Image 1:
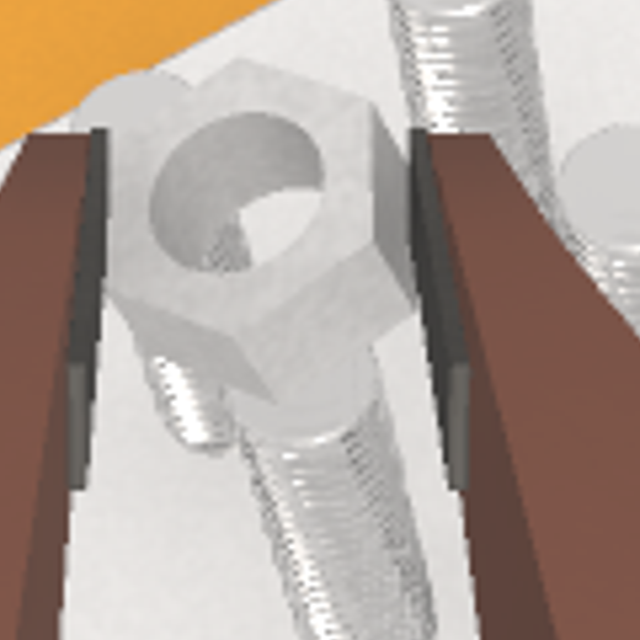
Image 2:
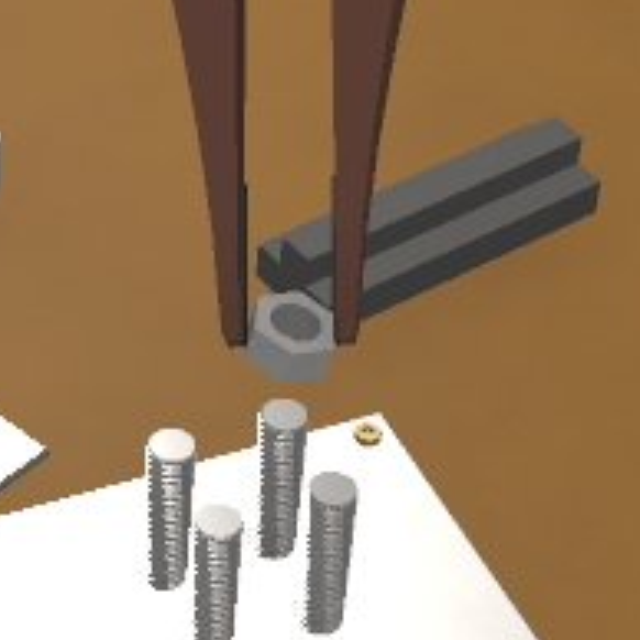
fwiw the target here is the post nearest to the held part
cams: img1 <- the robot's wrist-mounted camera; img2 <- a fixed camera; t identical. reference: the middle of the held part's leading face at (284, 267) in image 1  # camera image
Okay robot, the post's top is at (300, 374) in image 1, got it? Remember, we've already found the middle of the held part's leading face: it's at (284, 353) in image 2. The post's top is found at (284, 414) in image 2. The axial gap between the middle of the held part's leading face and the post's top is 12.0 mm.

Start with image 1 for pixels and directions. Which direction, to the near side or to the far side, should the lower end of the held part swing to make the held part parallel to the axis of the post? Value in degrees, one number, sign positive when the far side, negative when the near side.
3
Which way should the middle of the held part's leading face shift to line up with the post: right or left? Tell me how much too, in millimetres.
Left, 0.6 mm
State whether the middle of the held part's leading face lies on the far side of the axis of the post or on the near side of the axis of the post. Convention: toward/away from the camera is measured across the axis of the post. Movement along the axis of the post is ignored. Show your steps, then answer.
Image 1: lower end at (284, 267), post at (300, 374)
Image 2: lower end at (284, 353), post at (284, 414)
Let g be the gap along the axis, d the offset away from image 1's camera, and s the offset to the right in image 1
s ≈ 0.6 mm
In image 1 it looks 4.9 mm out along the axis: 0.5 g + 0.87 d = 4.9
In image 2 it looks 9.5 mm out along the axis: 0.73 g - 0.67 d - 0.15 s = 9.5
Solving: g = 12.0 mm, d = -1.3 mm
=> Near side
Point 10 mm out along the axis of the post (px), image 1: (272, 270)
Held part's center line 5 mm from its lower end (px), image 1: (248, 212)
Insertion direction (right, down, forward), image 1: [0.15, 0.65, 0.75]
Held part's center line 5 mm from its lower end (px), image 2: (293, 330)
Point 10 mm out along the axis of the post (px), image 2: (289, 367)
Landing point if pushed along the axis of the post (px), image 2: (279, 408)
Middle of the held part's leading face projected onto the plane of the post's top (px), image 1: (317, 393)
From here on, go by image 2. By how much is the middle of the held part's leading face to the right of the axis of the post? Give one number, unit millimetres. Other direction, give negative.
-0.9
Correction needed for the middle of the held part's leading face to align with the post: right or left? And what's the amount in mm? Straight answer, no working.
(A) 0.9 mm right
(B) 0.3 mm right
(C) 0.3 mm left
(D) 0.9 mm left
A
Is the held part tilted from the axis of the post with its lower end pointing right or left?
Left
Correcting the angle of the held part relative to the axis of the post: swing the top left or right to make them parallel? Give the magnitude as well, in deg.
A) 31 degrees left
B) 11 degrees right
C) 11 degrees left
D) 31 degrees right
C
